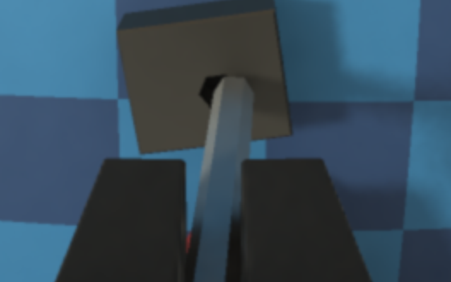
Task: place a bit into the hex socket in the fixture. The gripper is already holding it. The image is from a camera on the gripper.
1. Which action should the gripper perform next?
Swing the bit's tail end 5 deg closer to the camera, pivoting on its tip. Turn it 9 deg counterclockwise, as seen from its tail end. Shift the bit 3 mm left and 1 mm farther from the camera. Then slide it straight in.

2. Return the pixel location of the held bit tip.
(234, 91)

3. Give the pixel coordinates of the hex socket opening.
(218, 91)

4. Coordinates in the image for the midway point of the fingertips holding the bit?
(213, 223)

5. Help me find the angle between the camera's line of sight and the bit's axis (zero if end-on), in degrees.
25 deg

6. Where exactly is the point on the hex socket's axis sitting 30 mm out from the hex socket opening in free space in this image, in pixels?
(211, 170)

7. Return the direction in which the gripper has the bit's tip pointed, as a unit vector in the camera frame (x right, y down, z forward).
[0.07, -0.23, 0.97]

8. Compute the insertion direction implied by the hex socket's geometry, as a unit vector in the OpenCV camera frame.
[0.04, -0.15, 0.99]

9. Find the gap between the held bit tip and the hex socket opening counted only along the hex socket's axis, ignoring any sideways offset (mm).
1 mm

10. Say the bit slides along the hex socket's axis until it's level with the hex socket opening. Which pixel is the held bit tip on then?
(234, 89)

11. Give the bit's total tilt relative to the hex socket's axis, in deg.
5 deg
